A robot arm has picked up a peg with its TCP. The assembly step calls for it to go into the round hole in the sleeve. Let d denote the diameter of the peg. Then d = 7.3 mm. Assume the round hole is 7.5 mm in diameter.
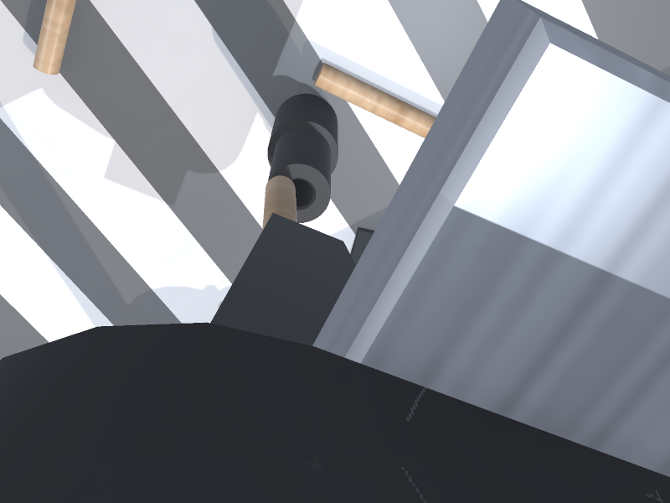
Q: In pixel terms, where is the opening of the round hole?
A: (298, 194)
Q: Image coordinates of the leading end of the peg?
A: (280, 190)
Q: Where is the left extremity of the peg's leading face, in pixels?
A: (265, 188)
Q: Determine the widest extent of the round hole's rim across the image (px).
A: 30 px
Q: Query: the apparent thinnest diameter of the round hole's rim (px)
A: 28 px
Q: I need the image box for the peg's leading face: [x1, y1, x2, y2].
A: [265, 175, 295, 204]
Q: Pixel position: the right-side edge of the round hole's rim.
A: (313, 196)
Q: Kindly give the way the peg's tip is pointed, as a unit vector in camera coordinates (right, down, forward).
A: [-0.07, -0.38, 0.92]
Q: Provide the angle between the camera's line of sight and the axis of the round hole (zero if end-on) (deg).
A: 24°
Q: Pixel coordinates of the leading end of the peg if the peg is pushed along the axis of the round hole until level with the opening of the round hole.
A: (280, 187)
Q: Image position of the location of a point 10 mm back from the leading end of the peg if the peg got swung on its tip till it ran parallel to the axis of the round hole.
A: (277, 207)
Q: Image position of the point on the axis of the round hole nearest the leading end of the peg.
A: (298, 196)
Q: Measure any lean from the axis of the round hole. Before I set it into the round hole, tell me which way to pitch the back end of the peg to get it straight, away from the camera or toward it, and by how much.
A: Away from the camera by 7°
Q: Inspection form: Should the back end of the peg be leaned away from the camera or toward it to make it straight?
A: The back end should be leaned 7° away from the camera.
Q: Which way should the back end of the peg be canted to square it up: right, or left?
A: It should be canted left.
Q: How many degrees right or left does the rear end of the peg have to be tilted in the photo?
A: 3° left.
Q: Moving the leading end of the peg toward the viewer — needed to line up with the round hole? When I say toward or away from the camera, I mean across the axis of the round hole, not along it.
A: No
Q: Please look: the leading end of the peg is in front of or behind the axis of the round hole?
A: In front
